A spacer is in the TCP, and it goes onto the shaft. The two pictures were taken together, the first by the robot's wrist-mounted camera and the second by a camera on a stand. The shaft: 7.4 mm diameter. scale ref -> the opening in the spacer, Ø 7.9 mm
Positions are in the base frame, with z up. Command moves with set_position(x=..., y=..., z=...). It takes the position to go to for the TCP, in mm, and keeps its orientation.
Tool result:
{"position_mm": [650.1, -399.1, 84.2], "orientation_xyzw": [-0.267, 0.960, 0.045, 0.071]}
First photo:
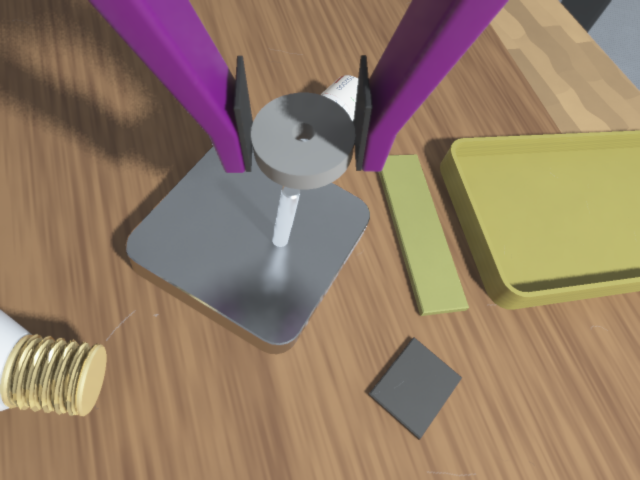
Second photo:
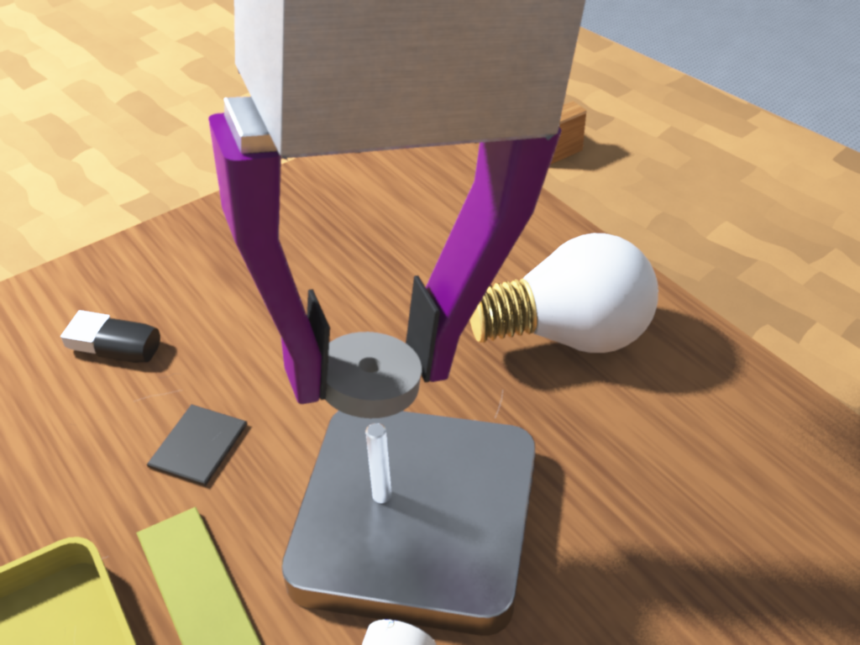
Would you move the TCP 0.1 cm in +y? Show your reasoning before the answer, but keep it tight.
Now at [650.1, -399.1, 84.2]
Move by [0.0, 1.0, 0.0]
x: 650.1 + 0.0 = 650.1
y: -399.1 + 1.0 = -398.1
z: 84.2 + 0.0 = 84.2
=> set_position(x=650.1, y=-398.1, z=84.2)
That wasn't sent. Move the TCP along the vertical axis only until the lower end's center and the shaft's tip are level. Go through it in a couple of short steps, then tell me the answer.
Now at [650.1, -399.1, 84.2]
Move by [0.0, 0.0, -25.9]
x: 650.1 + 0.0 = 650.1
y: -399.1 + 0.0 = -399.1
z: 84.2 - 25.9 = 58.3
=> set_position(x=650.1, y=-399.1, z=58.3)
